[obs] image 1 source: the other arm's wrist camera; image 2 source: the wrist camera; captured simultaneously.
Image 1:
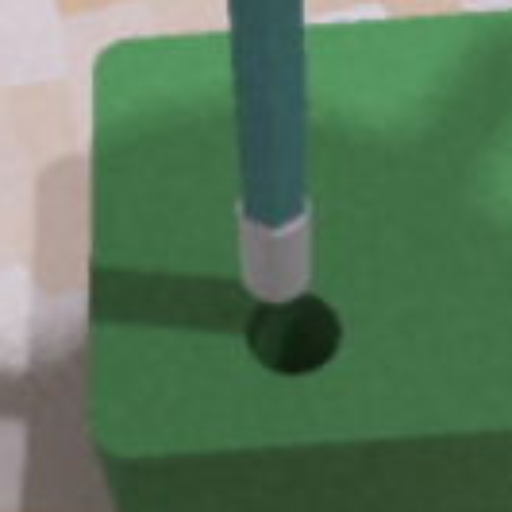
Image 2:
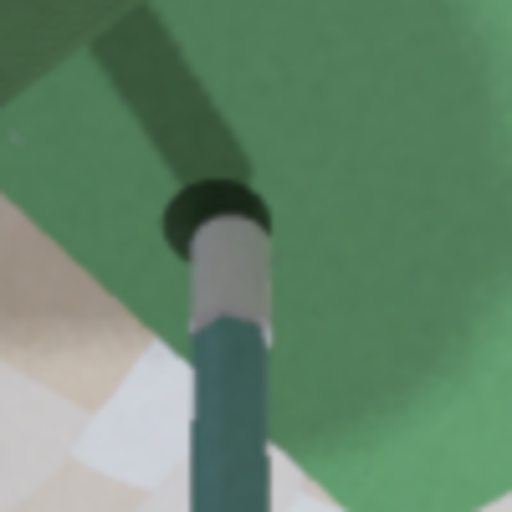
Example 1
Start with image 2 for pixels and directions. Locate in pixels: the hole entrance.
[217, 224]
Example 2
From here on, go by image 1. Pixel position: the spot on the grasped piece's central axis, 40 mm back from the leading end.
[266, 23]
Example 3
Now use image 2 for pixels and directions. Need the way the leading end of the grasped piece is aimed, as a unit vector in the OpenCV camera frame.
[-0.02, -0.70, 0.71]
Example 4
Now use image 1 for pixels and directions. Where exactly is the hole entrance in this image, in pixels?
[293, 332]
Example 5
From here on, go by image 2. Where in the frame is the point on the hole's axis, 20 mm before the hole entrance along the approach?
[219, 357]
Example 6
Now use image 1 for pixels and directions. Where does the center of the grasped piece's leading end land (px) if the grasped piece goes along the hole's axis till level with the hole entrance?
[278, 311]
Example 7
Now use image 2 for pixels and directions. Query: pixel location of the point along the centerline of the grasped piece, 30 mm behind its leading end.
[230, 467]
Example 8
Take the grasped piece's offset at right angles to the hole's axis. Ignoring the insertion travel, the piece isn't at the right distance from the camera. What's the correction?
Move it farther from the camera.
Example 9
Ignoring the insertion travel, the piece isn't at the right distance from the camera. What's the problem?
It's too close to the camera.
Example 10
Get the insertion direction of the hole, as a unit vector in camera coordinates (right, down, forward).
[-0.04, -0.68, 0.73]
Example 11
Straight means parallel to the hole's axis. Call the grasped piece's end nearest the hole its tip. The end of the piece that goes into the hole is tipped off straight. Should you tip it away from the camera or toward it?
away
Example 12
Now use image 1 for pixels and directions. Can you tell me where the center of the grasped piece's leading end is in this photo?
[276, 278]
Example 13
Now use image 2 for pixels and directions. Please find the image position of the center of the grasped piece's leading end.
[230, 241]
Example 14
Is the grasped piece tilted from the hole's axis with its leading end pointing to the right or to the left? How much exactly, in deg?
Right, 1 degree
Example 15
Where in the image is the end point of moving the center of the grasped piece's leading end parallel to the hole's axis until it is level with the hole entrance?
[229, 199]
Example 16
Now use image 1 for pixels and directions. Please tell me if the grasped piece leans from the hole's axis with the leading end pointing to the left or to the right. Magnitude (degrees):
Left, 1 degree
